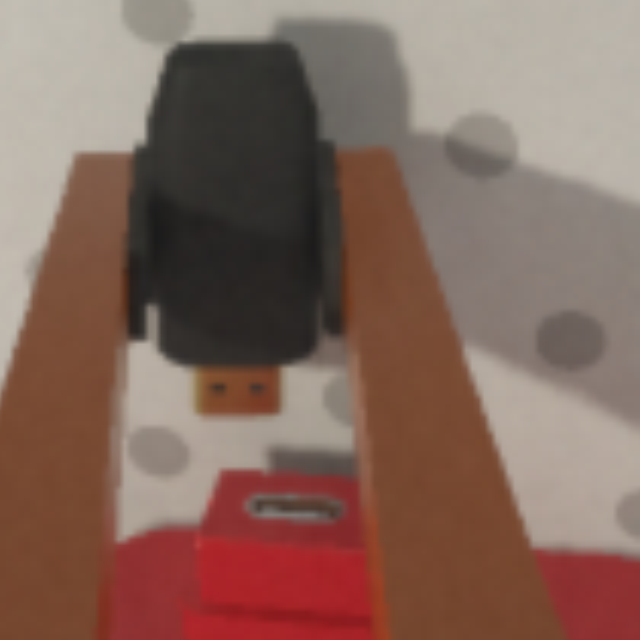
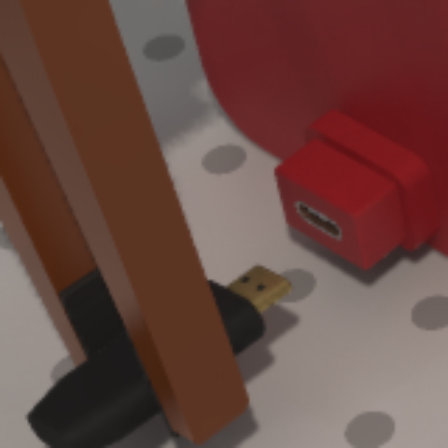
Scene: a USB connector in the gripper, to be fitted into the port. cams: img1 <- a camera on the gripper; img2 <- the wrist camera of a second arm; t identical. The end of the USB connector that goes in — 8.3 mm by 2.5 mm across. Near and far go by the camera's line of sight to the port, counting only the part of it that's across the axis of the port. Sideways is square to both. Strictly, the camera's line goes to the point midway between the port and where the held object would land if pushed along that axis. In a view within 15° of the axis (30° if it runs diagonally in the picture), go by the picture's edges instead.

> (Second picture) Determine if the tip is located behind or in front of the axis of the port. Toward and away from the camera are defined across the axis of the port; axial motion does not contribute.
in front
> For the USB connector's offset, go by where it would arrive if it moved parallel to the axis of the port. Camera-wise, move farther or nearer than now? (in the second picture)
Farther
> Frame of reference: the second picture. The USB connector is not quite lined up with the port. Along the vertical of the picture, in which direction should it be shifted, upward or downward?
Upward
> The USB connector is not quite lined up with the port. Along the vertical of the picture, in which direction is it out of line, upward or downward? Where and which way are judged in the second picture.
Downward
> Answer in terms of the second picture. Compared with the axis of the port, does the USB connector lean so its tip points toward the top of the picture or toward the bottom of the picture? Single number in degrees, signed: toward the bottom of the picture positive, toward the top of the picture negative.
2
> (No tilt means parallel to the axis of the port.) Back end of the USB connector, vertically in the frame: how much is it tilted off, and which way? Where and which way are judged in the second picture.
2°, up
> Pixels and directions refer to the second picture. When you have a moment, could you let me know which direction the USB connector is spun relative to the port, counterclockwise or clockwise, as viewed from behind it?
Counterclockwise
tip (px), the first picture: (238, 410)
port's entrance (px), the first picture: (295, 507)
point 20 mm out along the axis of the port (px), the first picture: (284, 335)
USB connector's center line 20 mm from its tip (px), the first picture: (235, 225)
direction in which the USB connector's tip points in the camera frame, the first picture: [0.01, 0.94, 0.35]
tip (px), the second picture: (275, 277)
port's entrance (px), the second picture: (319, 220)
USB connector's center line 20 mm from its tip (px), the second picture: (157, 361)
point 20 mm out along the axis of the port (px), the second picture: (211, 303)
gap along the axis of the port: 12.2 mm
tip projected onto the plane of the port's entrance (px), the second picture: (339, 226)
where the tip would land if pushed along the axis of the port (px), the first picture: (246, 512)
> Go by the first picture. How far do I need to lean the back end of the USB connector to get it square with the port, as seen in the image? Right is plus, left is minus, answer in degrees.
-3°
